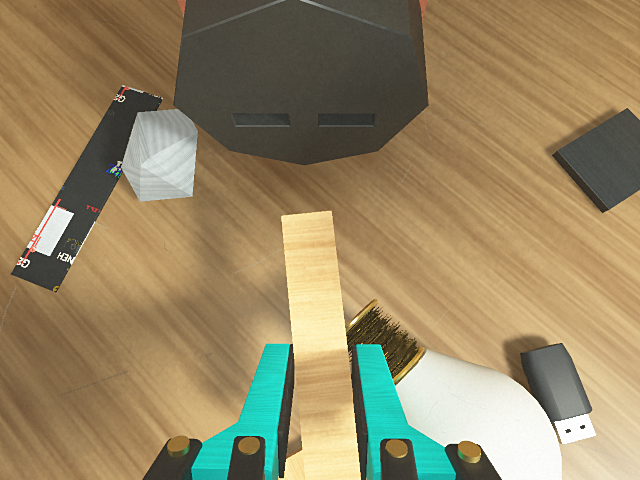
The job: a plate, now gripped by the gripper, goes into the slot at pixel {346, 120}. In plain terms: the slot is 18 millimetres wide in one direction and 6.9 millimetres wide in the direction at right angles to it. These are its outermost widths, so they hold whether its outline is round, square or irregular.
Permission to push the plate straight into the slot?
Not yet. Swing the plate's tail end 6° to the left and 5° nearer to the camera, pivoting on its tip. Move the plate 13.4 mm to the right and 12.8 mm nearer to the camera. Then slide it straight in.

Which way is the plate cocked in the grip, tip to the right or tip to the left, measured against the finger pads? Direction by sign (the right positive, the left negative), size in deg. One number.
-6
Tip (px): [306, 215]
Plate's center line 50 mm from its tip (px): [322, 366]
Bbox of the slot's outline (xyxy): [319, 114, 375, 126]
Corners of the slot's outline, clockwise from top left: [319, 114], [375, 114], [372, 126], [319, 126]
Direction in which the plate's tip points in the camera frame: [-0.10, -0.98, 0.20]

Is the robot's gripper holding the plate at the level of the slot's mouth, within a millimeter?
No
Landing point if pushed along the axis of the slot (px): [307, 140]
